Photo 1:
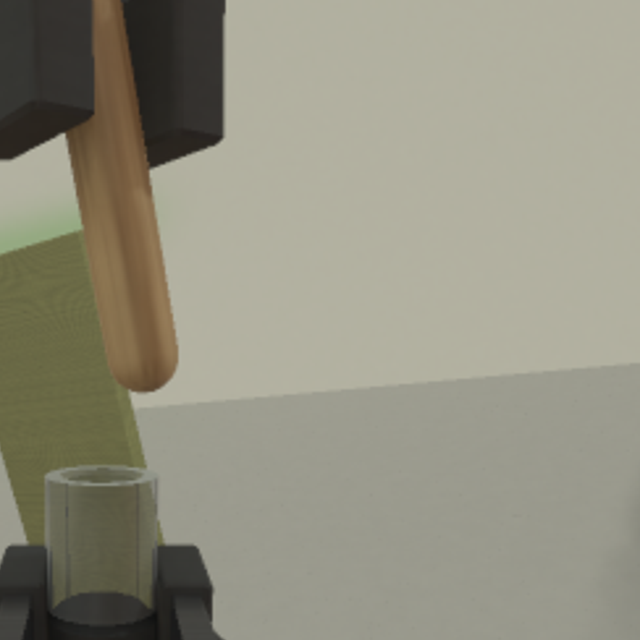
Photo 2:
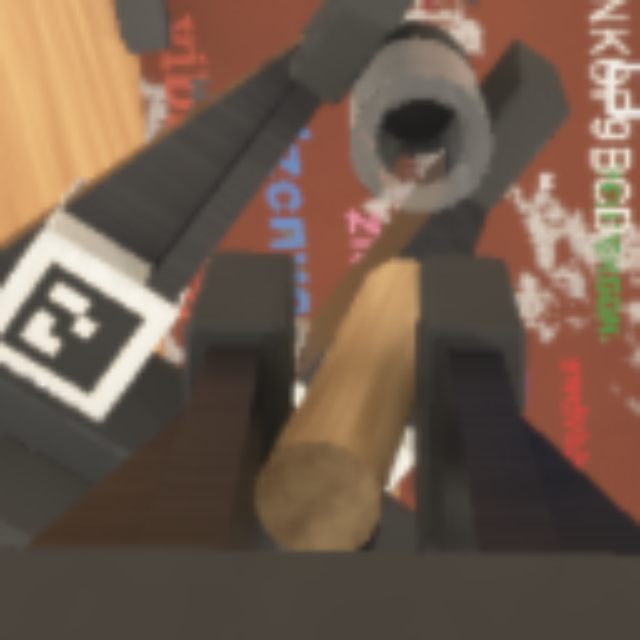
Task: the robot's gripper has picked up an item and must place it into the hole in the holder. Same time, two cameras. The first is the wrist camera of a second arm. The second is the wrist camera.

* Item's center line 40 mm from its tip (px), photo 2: (333, 463)
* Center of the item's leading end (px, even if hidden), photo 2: (406, 290)
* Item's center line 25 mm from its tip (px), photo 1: (104, 137)
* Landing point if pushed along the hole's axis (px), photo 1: (147, 490)
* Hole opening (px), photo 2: (420, 144)
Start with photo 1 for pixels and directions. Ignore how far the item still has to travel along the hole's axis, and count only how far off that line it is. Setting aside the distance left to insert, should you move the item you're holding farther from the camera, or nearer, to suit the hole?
Farther
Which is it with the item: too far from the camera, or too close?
Too close to the camera, 9.5 mm.
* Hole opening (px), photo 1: (101, 475)
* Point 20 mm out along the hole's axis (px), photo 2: (430, 213)
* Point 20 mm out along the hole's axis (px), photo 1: (101, 302)
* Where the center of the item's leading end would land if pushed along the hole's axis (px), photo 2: (403, 249)
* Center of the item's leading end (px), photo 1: (149, 391)
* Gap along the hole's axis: 10.5 mm
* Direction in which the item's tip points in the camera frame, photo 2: [0.11, -0.18, 0.98]
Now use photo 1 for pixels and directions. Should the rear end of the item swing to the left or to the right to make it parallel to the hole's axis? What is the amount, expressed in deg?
Right, 11°
